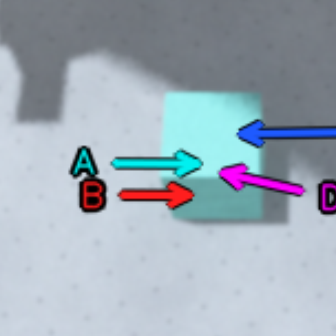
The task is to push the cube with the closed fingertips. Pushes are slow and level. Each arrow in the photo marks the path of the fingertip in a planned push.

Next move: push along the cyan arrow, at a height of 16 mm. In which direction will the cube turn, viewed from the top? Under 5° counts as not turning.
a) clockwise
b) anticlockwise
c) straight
c
